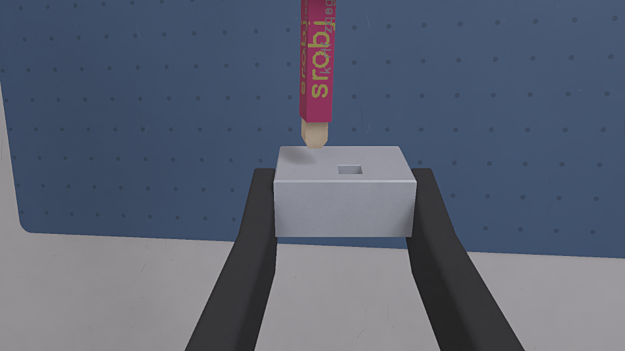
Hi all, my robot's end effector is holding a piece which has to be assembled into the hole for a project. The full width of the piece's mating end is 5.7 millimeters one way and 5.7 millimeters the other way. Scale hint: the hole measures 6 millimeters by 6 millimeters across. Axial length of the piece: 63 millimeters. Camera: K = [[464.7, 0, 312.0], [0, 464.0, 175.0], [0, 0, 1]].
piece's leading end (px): (313, 146)
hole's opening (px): (349, 169)
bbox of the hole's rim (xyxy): [337, 165, 362, 174]
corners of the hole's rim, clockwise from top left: (337, 165), (360, 165), (362, 174), (338, 174)
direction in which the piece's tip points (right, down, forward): [-0.02, 0.95, 0.31]
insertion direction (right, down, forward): [0.00, 0.92, 0.40]
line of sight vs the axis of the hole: 67°
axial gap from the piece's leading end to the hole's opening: 5.4 mm
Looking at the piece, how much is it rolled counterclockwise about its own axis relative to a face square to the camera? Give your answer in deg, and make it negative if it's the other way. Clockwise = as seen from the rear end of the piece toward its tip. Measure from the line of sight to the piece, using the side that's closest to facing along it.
12
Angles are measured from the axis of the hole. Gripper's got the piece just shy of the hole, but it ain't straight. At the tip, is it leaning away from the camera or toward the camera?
Toward
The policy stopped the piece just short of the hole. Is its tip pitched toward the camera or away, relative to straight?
Its tip is pitched toward the camera.
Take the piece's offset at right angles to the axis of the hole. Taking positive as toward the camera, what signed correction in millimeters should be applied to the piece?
+1.9 mm
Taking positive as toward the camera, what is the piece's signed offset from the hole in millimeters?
-1.9 mm
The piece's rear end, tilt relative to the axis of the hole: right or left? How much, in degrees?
right, 1°
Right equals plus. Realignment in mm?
9.4 mm
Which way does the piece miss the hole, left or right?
left
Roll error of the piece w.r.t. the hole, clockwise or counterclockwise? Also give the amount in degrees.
counterclockwise, 12°
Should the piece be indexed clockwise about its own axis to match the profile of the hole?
yes
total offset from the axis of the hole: 9.6 mm
